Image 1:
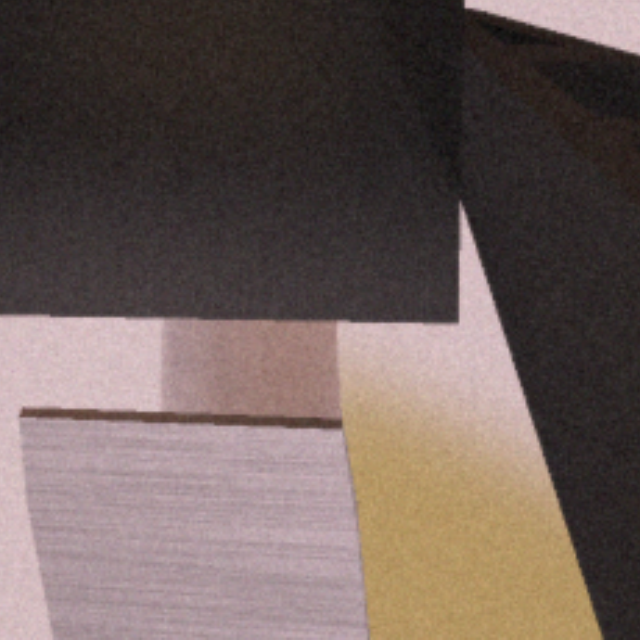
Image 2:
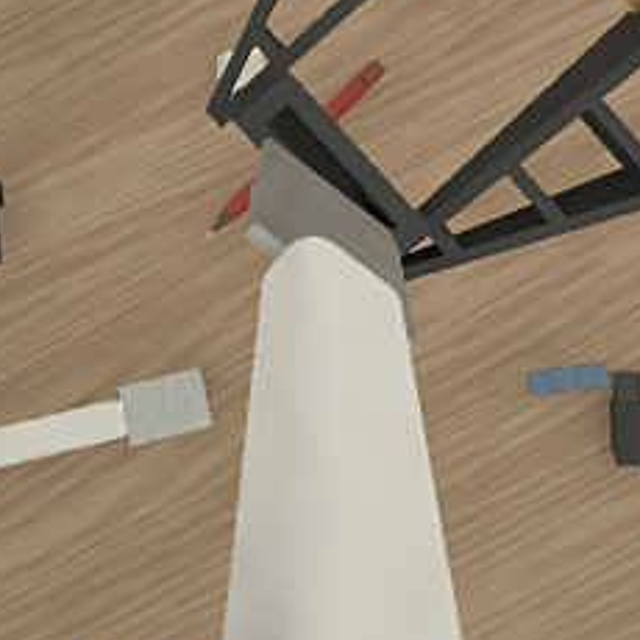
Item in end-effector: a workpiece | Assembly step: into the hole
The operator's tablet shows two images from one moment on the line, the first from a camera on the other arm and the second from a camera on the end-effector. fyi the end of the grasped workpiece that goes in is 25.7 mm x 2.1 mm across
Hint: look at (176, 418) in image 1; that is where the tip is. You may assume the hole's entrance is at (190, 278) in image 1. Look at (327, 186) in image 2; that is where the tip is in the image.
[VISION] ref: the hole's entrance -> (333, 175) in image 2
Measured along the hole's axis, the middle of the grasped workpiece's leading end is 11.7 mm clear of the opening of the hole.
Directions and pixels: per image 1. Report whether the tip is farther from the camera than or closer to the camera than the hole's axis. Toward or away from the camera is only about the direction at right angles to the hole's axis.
Farther
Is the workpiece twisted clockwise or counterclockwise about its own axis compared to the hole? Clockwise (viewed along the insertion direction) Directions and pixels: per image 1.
Counterclockwise
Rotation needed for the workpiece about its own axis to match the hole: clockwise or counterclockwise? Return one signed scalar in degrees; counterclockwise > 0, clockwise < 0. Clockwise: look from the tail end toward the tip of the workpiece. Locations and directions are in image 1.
-9
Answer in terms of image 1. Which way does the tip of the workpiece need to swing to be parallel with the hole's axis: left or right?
Right
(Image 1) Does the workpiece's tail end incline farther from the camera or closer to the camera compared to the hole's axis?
Farther
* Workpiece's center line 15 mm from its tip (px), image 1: (199, 573)
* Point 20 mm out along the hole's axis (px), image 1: (189, 541)
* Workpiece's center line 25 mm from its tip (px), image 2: (330, 250)
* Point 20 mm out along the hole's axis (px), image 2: (347, 188)
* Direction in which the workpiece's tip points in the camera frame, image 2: [0.00, -0.26, 0.97]
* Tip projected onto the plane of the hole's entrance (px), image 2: (320, 179)
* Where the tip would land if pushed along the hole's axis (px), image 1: (177, 266)
